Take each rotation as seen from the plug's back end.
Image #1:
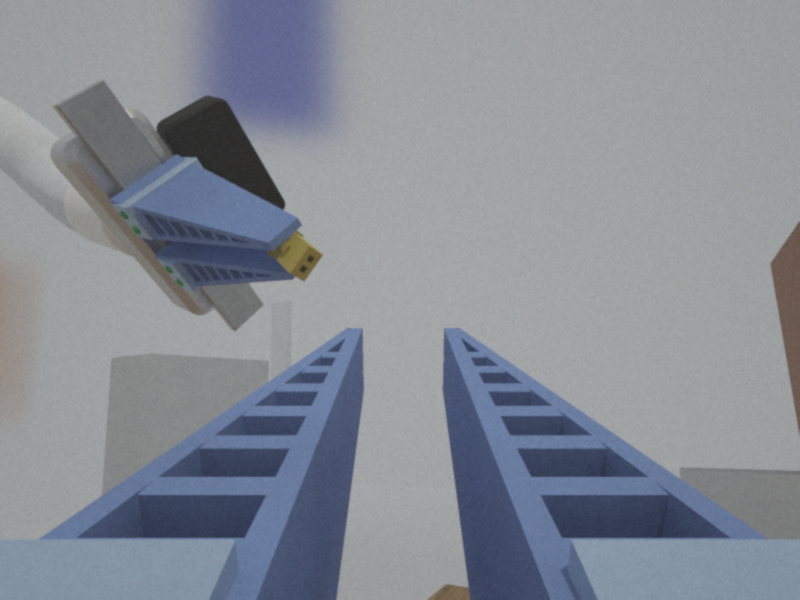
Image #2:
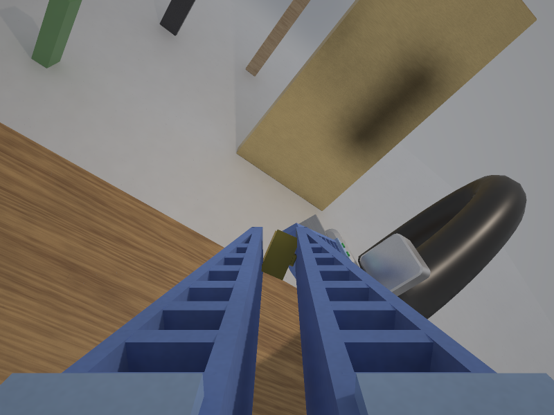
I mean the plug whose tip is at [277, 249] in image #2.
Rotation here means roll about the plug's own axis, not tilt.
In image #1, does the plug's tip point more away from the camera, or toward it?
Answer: Toward

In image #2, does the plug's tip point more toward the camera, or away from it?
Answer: Away

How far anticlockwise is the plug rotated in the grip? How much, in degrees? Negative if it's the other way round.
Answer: -24
